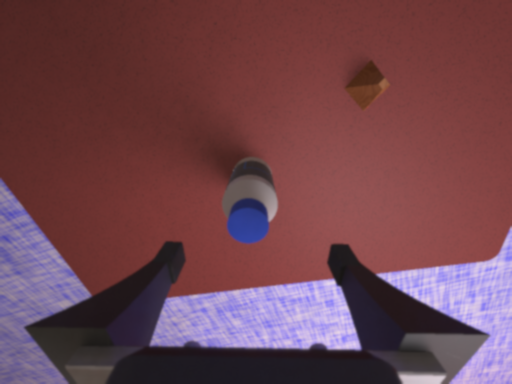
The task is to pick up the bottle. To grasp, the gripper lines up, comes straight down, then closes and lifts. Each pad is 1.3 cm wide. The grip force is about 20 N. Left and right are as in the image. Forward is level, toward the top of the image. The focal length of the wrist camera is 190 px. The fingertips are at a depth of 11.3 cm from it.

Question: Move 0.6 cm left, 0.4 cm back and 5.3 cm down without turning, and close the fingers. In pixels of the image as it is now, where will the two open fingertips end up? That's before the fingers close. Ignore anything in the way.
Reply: (200, 211) and (300, 212)

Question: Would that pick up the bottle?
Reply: Yes.

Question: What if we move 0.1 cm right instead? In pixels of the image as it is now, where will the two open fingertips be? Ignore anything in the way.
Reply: (185, 251) and (329, 253)

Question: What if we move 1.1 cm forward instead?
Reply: (181, 236) and (331, 238)

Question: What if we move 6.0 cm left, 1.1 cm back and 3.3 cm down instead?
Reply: (124, 232) and (233, 233)

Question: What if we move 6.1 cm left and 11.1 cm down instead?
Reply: (165, 182) and (240, 183)
